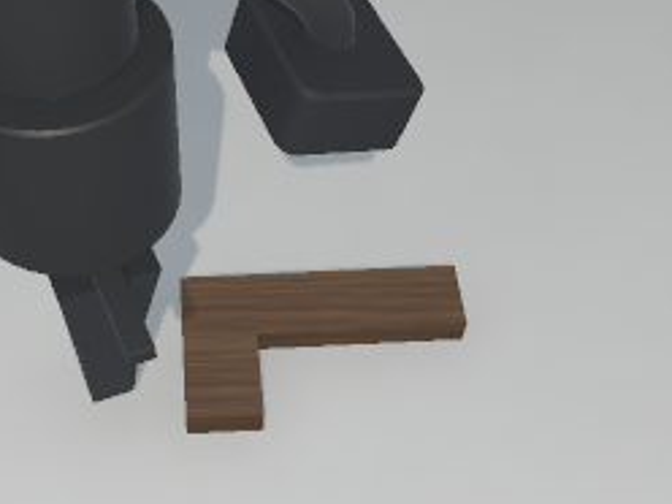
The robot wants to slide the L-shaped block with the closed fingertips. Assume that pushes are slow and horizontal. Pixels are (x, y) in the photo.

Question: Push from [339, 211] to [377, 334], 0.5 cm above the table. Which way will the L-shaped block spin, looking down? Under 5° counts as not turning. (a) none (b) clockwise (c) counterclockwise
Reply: b
